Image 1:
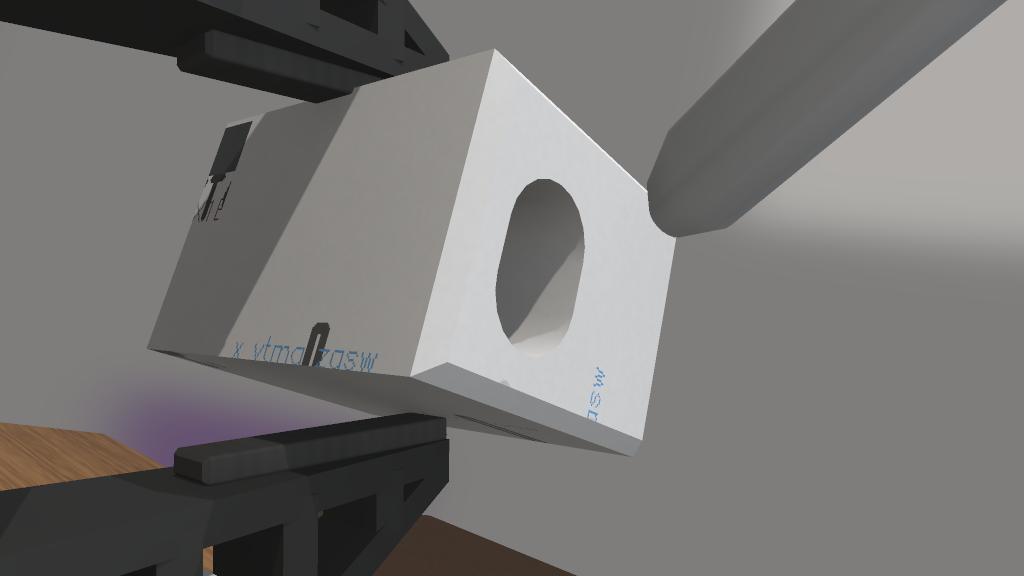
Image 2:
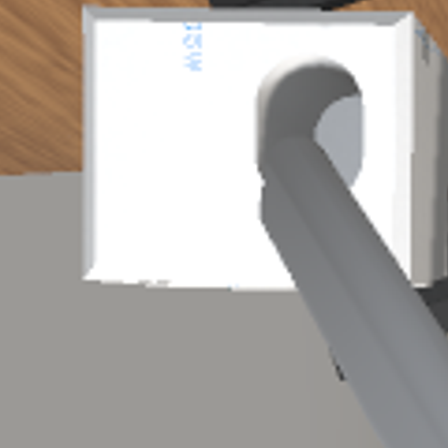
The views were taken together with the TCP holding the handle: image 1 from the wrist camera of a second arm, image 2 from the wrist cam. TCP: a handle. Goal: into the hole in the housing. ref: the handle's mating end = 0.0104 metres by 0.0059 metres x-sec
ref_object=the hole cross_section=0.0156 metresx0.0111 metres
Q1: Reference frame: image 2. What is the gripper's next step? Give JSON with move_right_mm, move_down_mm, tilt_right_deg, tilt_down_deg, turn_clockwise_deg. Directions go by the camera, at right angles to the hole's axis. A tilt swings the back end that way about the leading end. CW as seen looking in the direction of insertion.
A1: {"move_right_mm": 0.7, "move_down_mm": -5.1, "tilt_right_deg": -21, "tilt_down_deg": -25, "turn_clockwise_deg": -8}
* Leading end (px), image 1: [665, 206]
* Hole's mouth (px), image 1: [543, 267]
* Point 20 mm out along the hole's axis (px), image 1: [776, 260]
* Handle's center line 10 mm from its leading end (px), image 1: [758, 121]
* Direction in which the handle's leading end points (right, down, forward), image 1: [-0.51, 0.52, 0.69]
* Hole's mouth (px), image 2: [309, 130]
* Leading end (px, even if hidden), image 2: [284, 172]
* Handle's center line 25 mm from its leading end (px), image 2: [345, 275]
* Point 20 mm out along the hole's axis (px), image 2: [270, 108]
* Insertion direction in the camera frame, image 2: [-0.02, -0.06, 1.00]
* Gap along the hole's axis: 10.4 mm
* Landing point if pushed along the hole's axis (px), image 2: [303, 180]
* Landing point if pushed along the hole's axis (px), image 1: [559, 215]
